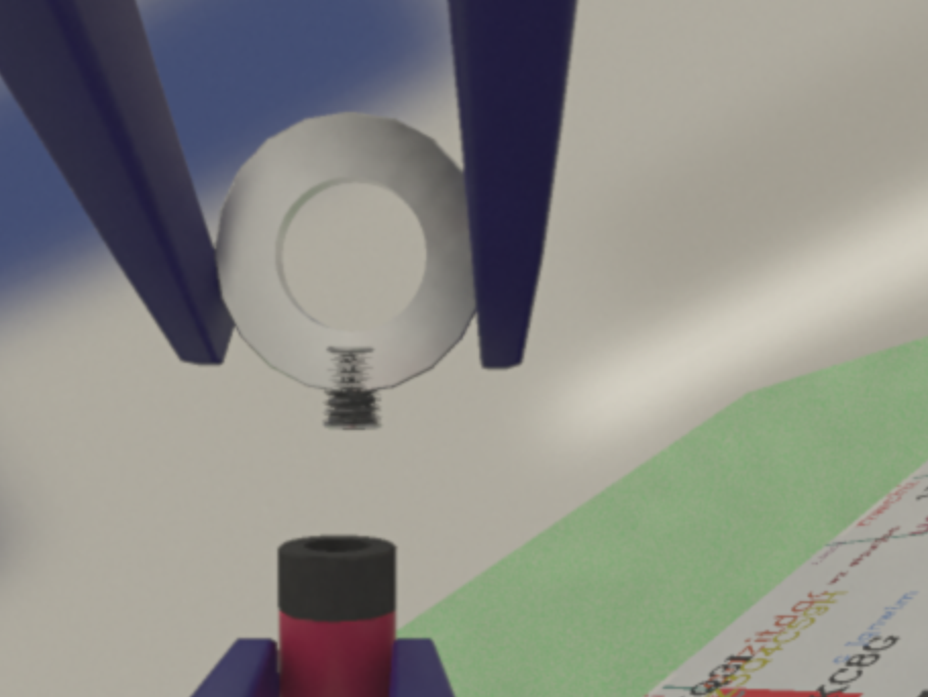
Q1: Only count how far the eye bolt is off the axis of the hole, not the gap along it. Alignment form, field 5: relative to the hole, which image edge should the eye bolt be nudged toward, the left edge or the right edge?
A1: Left edge
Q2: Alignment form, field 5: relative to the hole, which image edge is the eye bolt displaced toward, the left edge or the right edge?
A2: Right edge
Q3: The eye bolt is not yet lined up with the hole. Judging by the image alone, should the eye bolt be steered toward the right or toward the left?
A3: Toward the left
